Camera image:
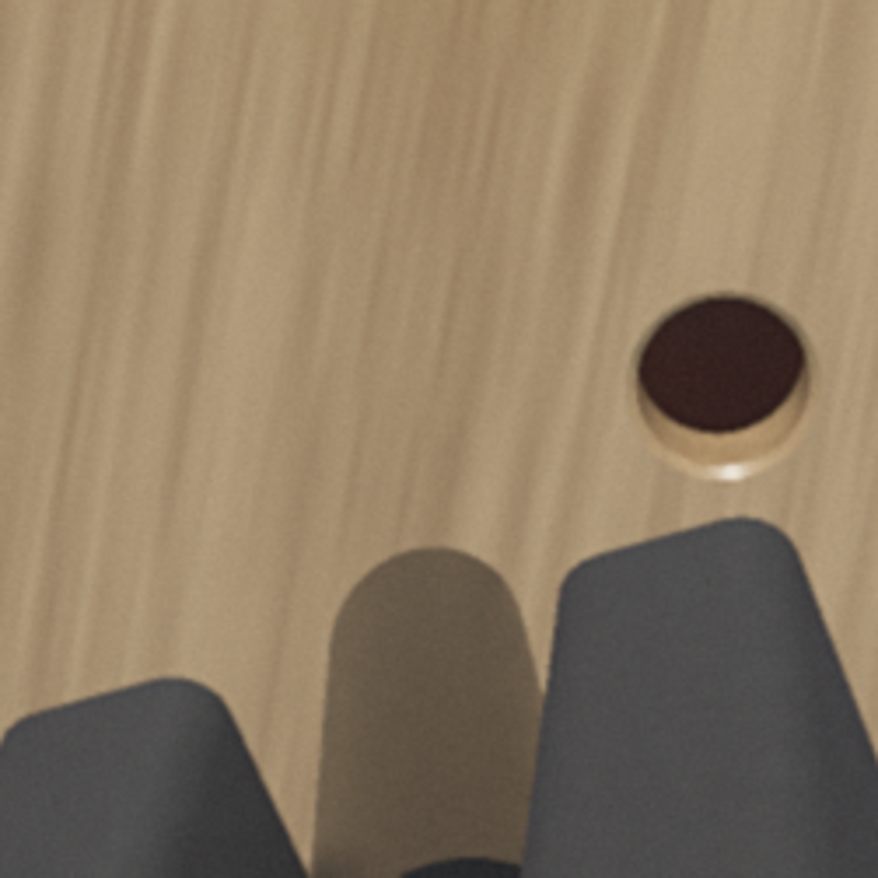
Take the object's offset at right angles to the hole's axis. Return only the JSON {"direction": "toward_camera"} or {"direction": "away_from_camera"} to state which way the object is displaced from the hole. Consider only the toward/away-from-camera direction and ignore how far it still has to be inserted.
{"direction": "toward_camera"}
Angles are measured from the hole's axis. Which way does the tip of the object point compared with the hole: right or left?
Left
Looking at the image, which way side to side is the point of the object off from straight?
Left
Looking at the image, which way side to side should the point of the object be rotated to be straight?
Right
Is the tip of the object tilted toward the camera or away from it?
away
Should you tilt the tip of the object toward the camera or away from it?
toward
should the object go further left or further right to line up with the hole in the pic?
further right
